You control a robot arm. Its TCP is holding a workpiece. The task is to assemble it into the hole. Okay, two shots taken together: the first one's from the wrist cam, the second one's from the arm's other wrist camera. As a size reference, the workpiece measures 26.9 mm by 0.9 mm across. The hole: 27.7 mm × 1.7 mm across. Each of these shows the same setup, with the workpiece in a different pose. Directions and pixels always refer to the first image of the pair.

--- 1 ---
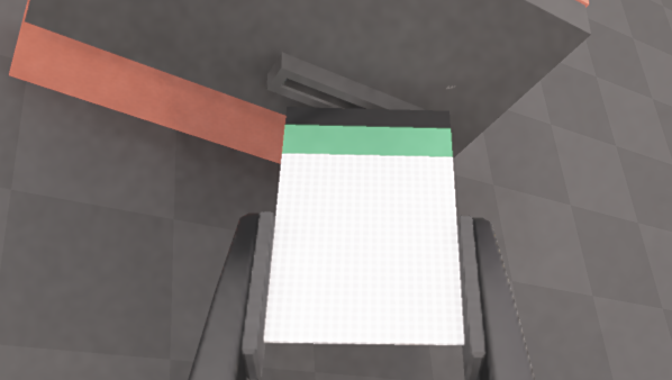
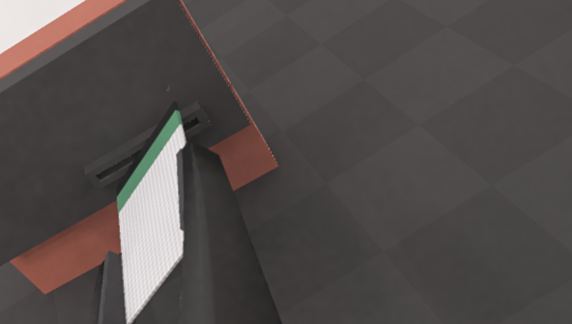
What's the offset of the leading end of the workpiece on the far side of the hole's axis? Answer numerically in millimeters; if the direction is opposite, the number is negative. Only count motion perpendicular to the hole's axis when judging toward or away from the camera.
-1.5
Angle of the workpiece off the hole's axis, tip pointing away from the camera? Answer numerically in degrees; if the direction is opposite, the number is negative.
4
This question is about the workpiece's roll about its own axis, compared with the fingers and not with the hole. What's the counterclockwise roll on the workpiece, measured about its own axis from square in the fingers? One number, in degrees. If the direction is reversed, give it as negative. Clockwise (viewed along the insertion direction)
0
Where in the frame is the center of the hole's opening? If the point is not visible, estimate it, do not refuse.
(360, 111)
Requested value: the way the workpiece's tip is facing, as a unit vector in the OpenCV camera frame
[0.00, -0.84, 0.55]
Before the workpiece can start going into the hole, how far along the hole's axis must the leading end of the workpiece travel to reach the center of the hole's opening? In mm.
1.0 mm

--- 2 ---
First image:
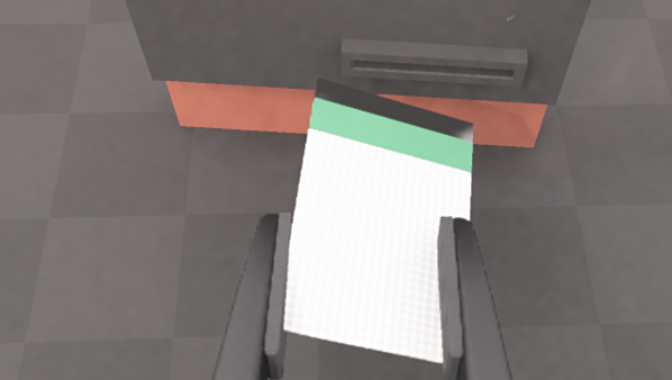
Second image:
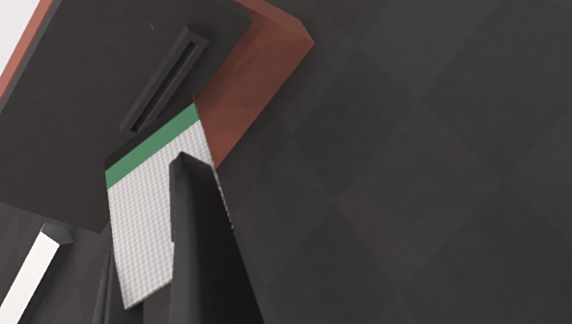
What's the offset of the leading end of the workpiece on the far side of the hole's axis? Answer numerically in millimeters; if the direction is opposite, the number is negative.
-2.5
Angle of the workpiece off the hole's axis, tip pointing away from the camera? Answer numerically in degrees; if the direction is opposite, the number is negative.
-1
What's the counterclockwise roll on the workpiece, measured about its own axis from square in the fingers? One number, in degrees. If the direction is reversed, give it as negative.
-17
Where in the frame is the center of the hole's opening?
(433, 69)
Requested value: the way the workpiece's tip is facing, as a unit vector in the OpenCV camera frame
[0.08, -0.88, 0.47]
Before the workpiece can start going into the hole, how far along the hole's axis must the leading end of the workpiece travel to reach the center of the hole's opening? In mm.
9.8 mm
